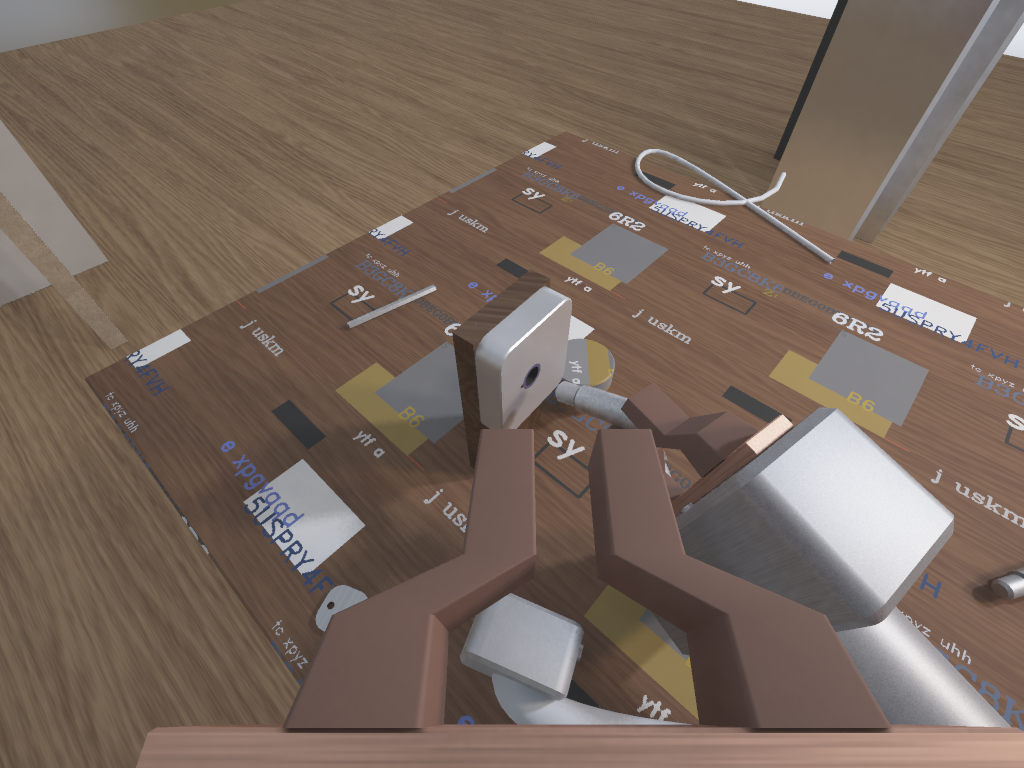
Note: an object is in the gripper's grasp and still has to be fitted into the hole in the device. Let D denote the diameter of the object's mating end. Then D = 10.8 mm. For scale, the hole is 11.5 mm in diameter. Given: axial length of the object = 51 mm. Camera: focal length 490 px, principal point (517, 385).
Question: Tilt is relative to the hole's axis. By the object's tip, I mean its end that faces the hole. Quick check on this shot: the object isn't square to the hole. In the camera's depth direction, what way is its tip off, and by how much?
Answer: Away from the camera, 14.6°
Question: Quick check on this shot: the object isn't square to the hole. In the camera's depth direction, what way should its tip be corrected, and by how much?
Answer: Toward the camera, 14.6°
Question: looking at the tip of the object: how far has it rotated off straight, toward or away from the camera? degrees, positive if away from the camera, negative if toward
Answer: +14.6°
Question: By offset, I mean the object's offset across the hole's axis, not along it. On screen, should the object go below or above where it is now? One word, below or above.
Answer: below
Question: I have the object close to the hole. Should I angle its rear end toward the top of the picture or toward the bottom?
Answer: Bottom
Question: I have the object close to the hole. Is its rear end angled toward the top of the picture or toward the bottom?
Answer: Top
